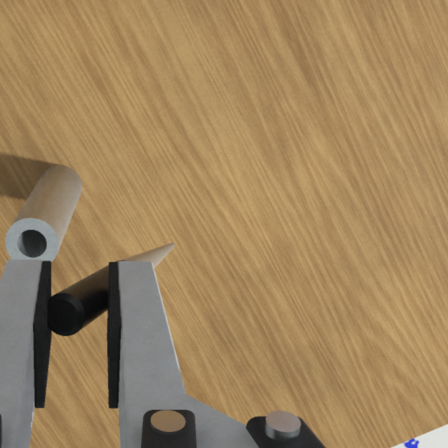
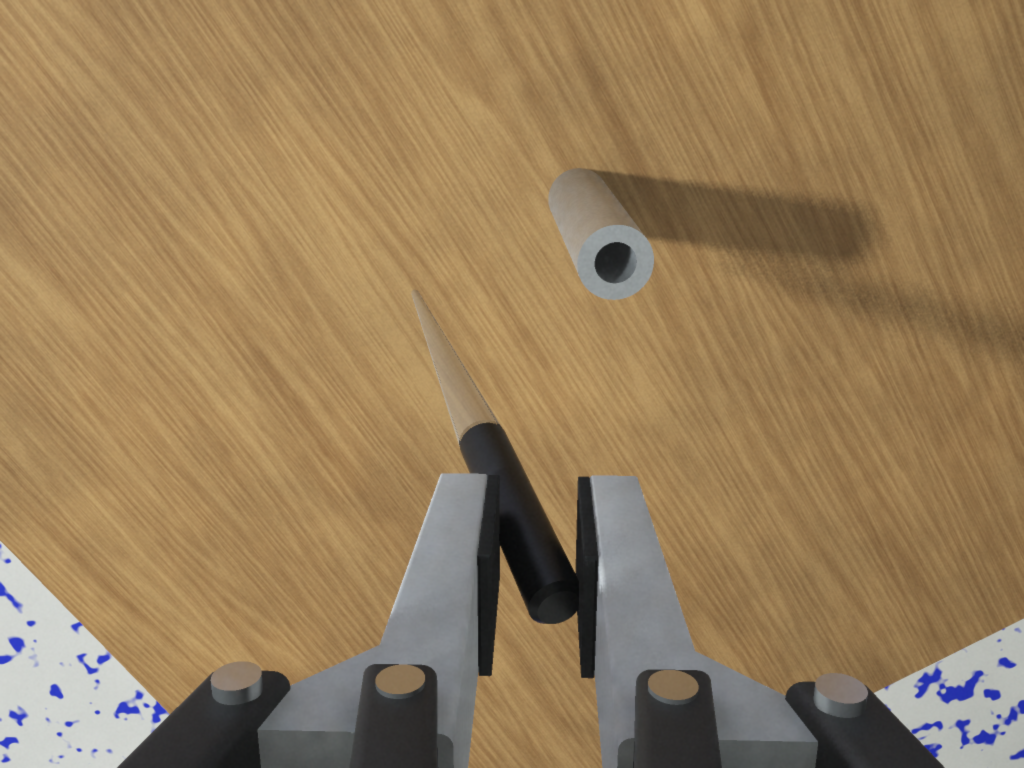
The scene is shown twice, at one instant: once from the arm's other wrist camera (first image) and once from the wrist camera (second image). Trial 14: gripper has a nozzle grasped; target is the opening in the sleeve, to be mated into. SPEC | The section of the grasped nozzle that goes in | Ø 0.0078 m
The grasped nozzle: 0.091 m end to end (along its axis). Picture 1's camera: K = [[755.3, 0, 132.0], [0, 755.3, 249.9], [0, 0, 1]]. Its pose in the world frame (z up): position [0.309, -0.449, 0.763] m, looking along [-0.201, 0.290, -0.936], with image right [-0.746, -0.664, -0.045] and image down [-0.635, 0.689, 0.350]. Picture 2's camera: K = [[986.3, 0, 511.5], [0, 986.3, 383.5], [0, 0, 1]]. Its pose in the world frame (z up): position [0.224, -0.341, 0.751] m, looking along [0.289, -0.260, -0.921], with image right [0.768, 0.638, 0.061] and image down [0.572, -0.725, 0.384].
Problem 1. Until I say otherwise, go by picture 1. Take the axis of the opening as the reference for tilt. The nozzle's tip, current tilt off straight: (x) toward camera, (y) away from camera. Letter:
y

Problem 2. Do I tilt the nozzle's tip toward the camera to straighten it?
Yes.

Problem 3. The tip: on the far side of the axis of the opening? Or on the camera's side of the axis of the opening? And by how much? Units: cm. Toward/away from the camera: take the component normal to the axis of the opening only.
camera's side, 1.27 cm

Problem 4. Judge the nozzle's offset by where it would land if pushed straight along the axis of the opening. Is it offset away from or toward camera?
Toward

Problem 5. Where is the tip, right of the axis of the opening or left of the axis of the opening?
right

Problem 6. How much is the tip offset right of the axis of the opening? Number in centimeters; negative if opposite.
4.11

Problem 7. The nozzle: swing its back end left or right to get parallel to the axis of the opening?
right

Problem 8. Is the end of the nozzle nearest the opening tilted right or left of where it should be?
right
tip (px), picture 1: [172, 245]
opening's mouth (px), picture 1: [32, 243]
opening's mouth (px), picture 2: [615, 262]
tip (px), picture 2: [415, 293]
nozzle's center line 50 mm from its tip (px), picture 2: [478, 431]
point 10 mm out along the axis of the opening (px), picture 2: [623, 276]
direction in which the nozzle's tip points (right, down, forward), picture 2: [-0.29, -0.54, 0.79]
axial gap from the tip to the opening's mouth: 0.62 cm
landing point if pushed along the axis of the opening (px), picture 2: [415, 284]
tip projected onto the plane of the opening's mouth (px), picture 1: [172, 238]
